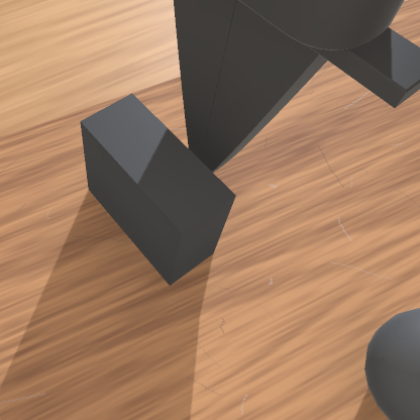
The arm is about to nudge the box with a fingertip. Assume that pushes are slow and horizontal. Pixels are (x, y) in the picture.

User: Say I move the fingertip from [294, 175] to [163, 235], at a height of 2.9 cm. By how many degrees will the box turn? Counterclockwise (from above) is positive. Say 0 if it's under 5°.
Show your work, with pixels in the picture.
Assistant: In the picture, it goes mostly left.
The center of mass is at [151, 192]. Projected to the push's height, it's at [152, 185].
The push's line passes below the center of mass.
Pushing left, below the center of mass, turns it clockwise.
Answer: -42
